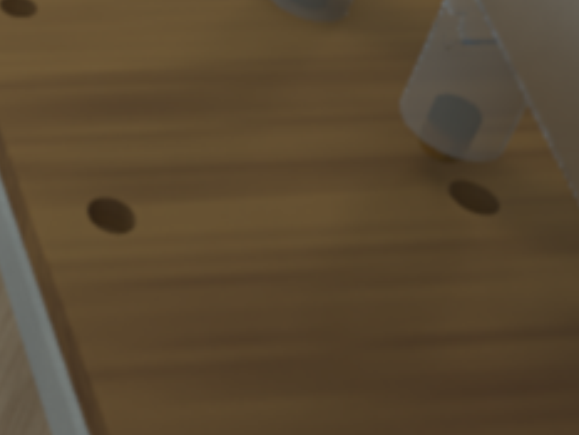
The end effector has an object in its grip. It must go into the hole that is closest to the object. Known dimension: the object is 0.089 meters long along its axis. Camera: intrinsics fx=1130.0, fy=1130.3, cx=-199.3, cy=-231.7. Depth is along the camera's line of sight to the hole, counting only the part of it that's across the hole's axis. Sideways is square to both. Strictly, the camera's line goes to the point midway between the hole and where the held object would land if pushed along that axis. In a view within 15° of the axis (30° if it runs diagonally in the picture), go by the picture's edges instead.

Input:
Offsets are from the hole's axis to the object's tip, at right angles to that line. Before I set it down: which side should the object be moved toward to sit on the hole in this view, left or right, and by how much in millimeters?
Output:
Right, 7 millimeters
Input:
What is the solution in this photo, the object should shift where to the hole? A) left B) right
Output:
B
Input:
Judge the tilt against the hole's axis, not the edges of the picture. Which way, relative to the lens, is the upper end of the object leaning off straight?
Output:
Toward the lens
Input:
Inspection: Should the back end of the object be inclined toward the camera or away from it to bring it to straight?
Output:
The back end should be inclined 3° away from the camera.
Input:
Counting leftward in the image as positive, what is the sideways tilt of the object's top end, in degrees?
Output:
-4°
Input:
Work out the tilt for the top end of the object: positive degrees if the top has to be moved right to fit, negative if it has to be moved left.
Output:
-4°
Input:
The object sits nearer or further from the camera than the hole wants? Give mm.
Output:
Further, 5 mm.
